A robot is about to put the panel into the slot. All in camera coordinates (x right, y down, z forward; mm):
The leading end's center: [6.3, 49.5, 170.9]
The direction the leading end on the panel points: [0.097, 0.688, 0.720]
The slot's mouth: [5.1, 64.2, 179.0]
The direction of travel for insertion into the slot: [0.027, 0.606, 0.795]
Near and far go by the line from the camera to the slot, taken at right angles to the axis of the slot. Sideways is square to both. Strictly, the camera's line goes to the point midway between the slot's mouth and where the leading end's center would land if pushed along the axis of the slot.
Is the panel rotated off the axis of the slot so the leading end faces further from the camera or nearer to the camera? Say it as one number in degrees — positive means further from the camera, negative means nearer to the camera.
-6
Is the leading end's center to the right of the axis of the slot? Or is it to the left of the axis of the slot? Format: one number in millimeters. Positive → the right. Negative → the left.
1.5
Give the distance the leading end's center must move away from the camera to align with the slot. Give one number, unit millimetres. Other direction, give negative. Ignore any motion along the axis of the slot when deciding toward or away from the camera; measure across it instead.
-6.8
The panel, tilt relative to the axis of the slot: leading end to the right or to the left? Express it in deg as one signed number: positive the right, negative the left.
4
